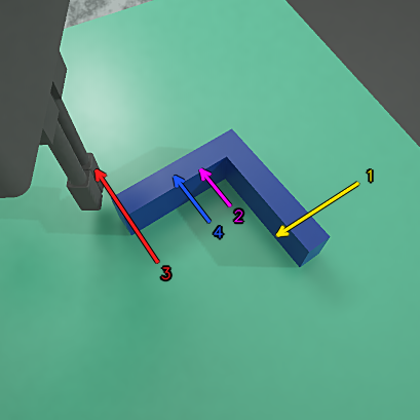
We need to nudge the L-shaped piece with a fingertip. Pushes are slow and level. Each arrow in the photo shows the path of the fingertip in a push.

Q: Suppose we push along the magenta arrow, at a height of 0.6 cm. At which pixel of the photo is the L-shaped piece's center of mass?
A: (223, 192)

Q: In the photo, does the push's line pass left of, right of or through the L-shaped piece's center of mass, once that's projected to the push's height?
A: Through it

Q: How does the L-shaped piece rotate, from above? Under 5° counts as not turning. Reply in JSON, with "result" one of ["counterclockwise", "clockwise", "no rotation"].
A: {"result": "no rotation"}
